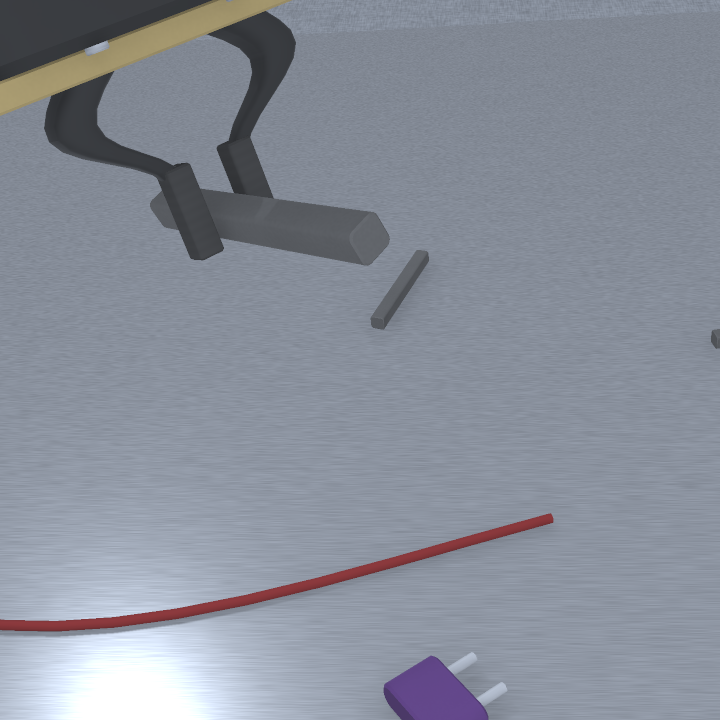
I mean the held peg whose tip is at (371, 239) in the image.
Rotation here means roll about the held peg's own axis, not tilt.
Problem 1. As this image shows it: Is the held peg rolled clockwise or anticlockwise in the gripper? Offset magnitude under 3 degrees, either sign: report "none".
anticlockwise
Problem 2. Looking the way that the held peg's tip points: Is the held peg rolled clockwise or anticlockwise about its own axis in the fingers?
clockwise
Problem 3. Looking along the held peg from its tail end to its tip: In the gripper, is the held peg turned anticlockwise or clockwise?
clockwise
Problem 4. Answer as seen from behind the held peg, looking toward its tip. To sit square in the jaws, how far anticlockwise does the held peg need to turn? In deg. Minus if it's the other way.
17
